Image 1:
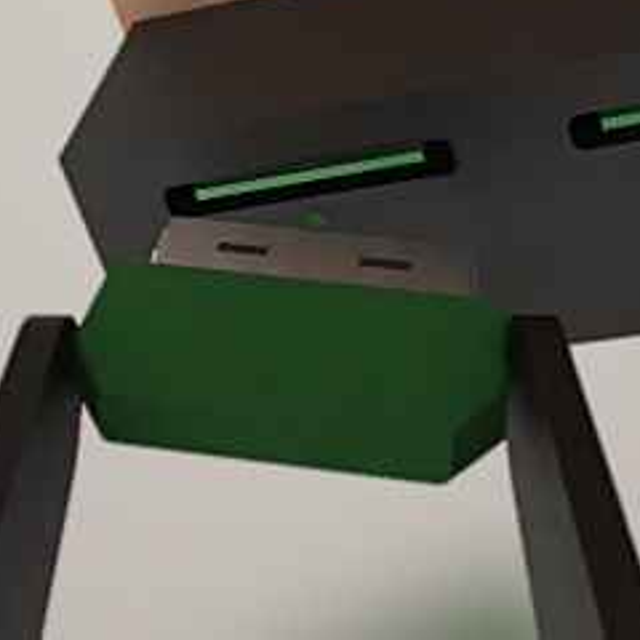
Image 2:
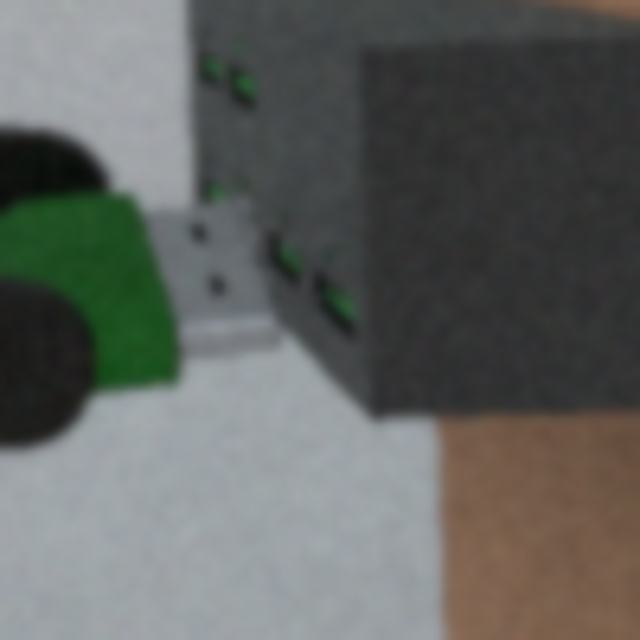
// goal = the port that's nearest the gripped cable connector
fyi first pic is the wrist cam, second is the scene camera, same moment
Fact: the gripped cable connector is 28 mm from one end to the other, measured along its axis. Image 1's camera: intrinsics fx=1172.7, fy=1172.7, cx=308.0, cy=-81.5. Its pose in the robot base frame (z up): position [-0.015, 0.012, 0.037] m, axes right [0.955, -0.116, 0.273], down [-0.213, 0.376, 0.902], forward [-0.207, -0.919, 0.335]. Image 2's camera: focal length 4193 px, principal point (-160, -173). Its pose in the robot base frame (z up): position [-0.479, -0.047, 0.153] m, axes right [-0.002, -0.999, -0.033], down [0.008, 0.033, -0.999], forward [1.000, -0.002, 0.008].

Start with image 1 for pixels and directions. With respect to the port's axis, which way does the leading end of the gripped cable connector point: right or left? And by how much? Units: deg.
Right, 3°
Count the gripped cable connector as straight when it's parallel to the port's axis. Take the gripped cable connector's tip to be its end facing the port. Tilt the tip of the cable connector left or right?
Left
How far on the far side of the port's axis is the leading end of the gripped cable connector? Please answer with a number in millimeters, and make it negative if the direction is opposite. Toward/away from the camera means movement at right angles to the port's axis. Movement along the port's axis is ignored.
2.4
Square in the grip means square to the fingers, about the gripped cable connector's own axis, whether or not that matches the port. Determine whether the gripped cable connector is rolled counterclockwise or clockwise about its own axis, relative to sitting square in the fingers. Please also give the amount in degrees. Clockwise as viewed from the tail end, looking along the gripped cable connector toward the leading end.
Clockwise, 1°
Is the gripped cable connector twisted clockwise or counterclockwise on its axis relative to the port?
Clockwise
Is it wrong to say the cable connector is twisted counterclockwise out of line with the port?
Yes
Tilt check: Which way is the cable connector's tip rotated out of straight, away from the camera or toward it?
The tip is rotated 4° away from the camera.
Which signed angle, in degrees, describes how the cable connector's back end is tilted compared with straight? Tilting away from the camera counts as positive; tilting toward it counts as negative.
-4°
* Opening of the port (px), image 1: (306, 180)
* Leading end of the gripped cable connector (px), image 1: (319, 246)
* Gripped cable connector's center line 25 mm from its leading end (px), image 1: (277, 413)
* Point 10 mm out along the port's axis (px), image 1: (295, 236)
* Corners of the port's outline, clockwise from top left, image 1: (160, 188), (449, 136), (458, 172), (172, 220)
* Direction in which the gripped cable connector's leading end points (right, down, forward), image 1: [0.15, -0.31, 0.94]
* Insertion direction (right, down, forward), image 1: [0.12, -0.38, 0.92]
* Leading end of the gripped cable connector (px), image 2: (256, 272)
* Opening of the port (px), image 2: (334, 303)
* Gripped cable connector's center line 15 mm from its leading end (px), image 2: (111, 289)
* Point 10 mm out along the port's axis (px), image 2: (236, 307)
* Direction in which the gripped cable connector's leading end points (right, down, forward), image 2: [0.99, -0.11, 0.02]
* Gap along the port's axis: 7.7 mm
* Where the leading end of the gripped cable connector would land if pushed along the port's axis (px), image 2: (331, 270)
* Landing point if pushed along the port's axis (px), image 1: (327, 202)
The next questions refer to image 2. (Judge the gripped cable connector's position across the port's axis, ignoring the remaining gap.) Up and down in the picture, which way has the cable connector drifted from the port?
Up
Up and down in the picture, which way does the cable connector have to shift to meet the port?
Down
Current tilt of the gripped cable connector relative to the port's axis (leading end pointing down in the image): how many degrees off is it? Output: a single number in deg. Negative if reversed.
-5
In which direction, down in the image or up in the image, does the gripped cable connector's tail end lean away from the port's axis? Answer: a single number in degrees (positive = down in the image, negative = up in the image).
5
